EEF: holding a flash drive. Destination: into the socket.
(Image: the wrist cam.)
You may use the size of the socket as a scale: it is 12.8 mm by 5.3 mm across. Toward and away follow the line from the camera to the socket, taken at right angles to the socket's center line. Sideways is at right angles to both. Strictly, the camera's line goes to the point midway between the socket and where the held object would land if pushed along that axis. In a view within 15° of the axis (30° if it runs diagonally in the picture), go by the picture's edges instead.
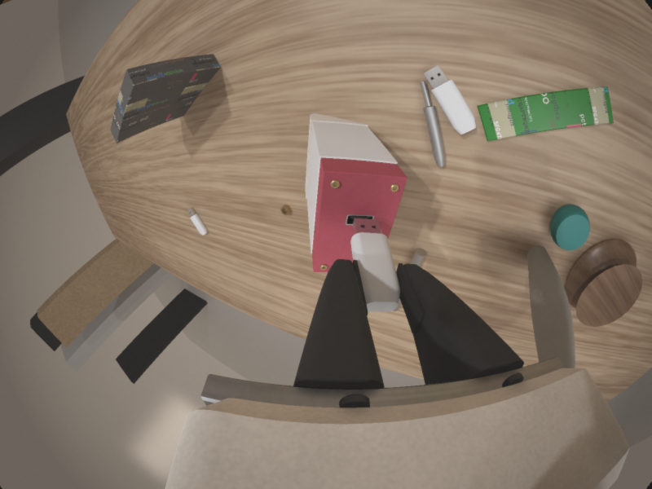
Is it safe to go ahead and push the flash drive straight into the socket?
No. Swing the flash drive's rear end 5 degrees right, pivoting on its leading end. Move the flash drive 2.3 mm left and 0.6 mm away from the camera. Then push it straight in.
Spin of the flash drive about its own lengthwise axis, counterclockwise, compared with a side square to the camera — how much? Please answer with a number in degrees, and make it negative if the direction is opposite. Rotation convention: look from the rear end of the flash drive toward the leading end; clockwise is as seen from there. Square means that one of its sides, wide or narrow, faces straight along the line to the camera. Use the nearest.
-20
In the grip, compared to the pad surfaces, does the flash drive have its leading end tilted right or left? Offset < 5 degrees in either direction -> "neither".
neither
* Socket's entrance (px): [359, 220]
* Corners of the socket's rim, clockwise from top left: [348, 215], [373, 216], [371, 224], [346, 224]
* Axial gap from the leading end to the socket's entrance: 3.5 mm
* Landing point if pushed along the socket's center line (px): [364, 217]
